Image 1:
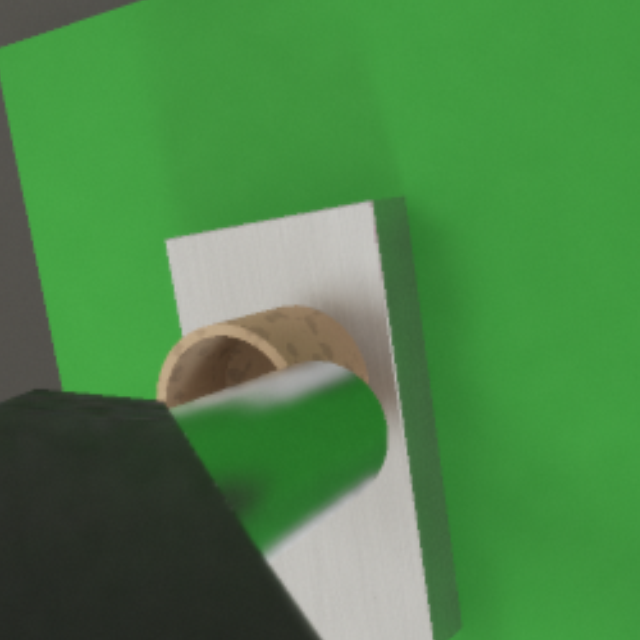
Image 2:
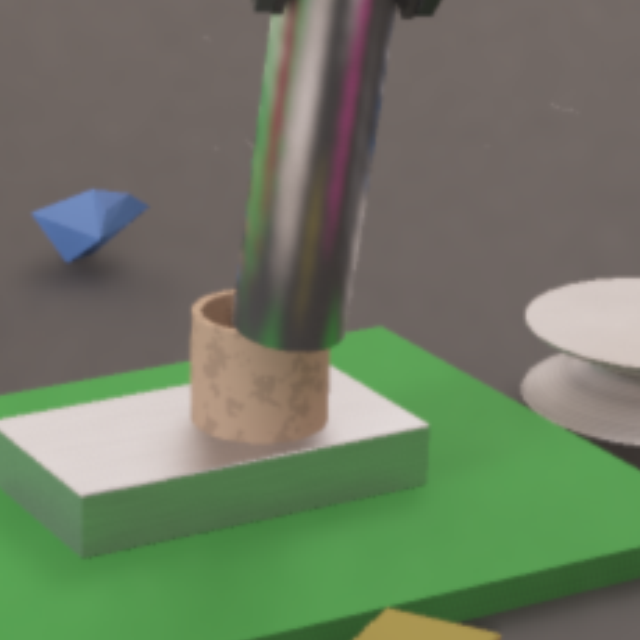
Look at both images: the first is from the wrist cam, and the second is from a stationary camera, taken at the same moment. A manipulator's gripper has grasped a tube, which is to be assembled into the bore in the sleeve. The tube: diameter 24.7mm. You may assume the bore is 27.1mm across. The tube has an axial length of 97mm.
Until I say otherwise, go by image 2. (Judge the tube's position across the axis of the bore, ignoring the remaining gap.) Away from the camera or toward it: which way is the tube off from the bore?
toward

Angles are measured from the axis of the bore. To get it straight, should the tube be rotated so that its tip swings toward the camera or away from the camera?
Toward the camera

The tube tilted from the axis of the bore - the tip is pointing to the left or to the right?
left

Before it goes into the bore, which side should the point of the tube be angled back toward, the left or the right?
It should be angled back toward the right.
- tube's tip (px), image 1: (316, 434)
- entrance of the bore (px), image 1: (227, 411)
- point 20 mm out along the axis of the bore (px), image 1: (162, 436)
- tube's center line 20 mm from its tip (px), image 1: (272, 458)
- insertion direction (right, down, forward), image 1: [0.53, -0.27, 0.80]
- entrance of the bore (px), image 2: (261, 310)
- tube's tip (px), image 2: (288, 325)
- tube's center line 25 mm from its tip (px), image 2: (303, 219)
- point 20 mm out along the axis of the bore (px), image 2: (263, 224)
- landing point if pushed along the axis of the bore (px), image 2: (288, 340)
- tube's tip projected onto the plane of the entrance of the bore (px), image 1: (326, 430)
